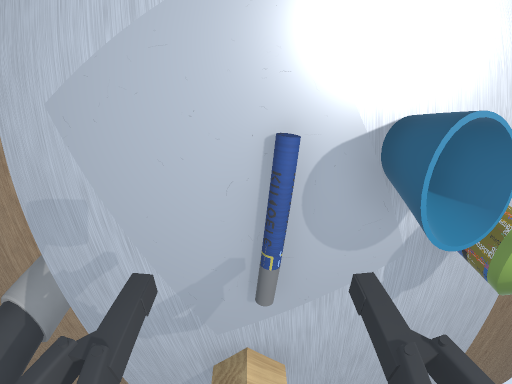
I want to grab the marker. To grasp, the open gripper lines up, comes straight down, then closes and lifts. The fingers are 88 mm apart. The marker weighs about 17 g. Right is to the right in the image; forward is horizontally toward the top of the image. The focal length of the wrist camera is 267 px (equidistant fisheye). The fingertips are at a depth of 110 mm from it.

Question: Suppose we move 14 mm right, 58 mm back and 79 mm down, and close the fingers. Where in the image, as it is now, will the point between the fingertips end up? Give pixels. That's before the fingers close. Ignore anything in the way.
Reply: [271, 274]

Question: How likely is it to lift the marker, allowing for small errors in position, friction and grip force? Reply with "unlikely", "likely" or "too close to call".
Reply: too close to call
